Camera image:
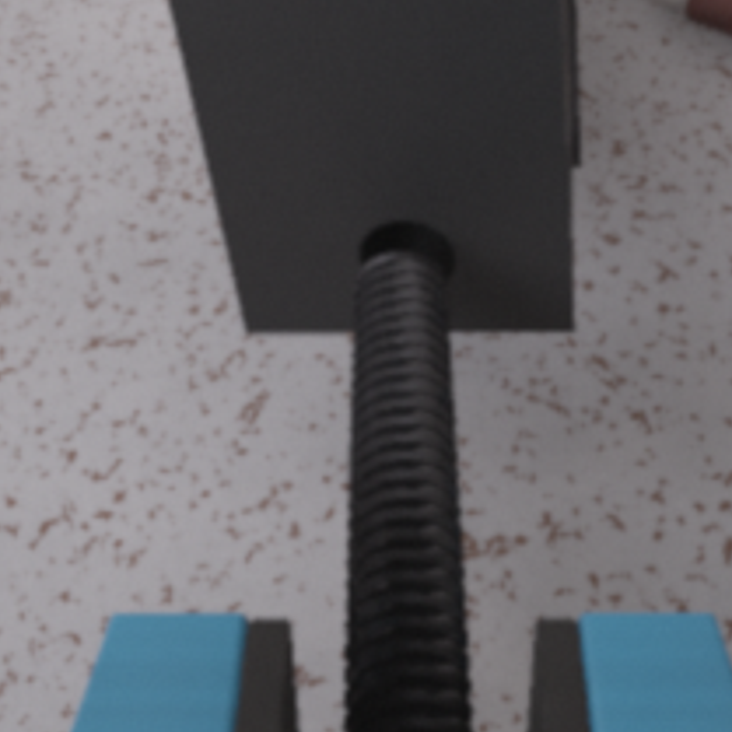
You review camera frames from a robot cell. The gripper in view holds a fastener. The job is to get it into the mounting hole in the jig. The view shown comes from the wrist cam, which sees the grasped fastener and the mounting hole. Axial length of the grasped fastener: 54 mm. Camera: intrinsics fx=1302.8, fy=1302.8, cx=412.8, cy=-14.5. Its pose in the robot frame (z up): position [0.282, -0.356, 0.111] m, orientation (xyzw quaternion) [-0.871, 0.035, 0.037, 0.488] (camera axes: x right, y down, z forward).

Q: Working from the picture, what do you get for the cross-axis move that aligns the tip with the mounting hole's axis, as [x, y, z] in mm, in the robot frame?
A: [0.1, 0.0, -1.0]
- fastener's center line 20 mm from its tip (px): (404, 486)
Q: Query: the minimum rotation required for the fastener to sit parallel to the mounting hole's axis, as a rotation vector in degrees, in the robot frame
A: [1, 0, -6]
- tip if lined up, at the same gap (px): (402, 292)
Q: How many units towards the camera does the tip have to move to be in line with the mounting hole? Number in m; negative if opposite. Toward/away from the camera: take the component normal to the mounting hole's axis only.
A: -0.0010
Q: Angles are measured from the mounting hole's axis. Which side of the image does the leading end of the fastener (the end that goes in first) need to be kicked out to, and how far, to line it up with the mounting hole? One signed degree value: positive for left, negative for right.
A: -6°
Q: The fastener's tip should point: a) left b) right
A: b
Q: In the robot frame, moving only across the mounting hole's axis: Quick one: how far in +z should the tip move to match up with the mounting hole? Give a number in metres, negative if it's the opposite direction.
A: -0.0010
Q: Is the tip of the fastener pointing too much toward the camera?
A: No
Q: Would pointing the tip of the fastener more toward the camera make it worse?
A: No
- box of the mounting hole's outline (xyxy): [358, 220, 456, 292]
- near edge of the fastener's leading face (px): (404, 249)
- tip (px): (400, 283)
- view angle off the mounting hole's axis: 44°
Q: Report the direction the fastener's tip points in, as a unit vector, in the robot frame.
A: [0.00, 1.00, -0.01]
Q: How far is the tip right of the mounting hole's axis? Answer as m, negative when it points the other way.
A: -0.0003
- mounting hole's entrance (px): (407, 257)
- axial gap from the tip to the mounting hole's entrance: 0.0042 m
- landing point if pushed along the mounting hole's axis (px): (405, 248)
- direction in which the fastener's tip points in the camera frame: [-0.02, -0.51, 0.86]
